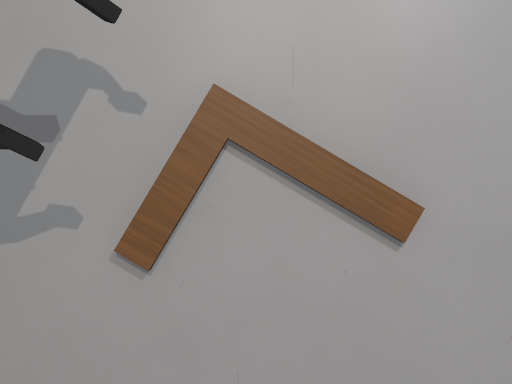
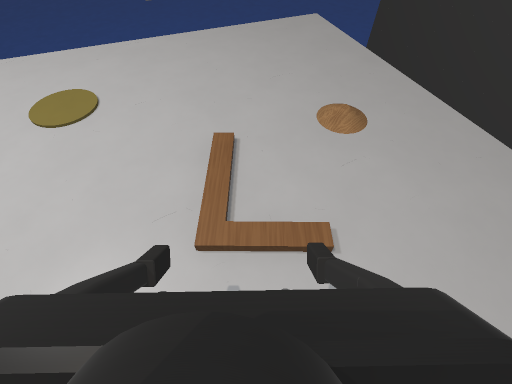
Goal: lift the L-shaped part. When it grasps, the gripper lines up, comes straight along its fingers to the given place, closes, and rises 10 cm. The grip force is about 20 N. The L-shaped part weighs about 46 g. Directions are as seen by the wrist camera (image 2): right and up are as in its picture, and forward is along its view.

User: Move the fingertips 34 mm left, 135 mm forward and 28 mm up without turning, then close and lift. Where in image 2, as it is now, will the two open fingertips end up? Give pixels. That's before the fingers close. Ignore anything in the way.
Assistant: [179, 198] and [250, 197]

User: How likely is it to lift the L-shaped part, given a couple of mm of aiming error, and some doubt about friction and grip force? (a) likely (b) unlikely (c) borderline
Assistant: a

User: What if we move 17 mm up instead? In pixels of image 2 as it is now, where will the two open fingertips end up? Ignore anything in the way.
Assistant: [170, 224] and [306, 222]

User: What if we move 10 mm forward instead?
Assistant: [176, 252] and [303, 249]

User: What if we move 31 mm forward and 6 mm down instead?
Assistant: [185, 254] and [298, 252]

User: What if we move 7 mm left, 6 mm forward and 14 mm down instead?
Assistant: [161, 278] and [292, 276]
